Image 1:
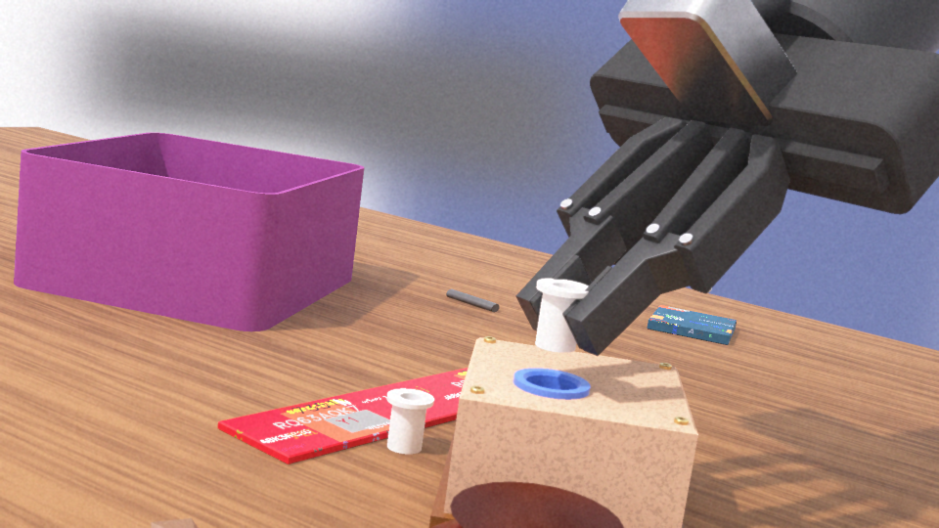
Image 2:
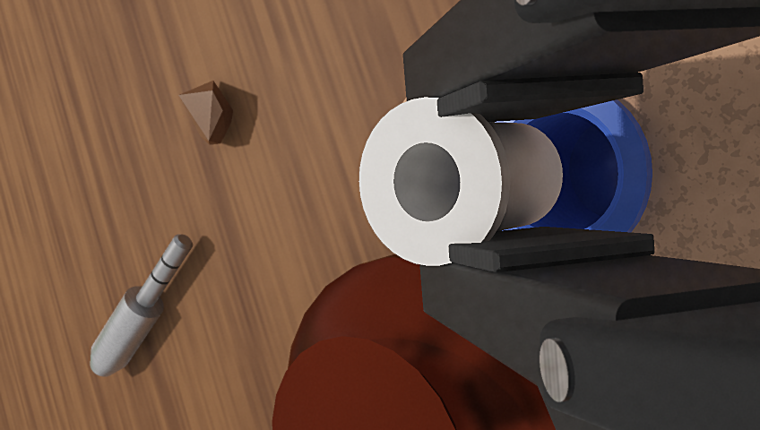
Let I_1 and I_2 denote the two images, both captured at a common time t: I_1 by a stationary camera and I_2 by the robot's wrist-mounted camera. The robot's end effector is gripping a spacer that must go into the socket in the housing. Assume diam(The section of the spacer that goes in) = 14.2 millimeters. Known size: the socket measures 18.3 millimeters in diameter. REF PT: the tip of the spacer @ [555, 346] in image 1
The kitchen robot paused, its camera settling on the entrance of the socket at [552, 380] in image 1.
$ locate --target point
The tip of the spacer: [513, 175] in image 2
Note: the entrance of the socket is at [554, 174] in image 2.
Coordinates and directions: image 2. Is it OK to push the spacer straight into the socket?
Yes. It's lined up and straight, so guide it straight in.
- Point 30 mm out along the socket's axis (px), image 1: [564, 298]
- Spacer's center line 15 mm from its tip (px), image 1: [561, 305]
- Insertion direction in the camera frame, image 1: [-0.13, 0.97, 0.20]
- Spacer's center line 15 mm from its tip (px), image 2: [457, 179]
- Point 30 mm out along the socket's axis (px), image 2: [450, 183]
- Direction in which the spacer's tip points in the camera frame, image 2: [0.59, -0.08, 0.81]
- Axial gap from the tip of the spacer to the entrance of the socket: 12 mm
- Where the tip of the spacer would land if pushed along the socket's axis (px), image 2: [551, 171]
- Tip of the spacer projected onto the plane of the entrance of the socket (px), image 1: [550, 380]
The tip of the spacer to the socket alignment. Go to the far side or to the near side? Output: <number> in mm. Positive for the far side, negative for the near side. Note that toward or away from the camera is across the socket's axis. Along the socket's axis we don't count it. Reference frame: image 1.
0
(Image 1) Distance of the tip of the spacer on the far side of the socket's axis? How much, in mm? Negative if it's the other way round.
0
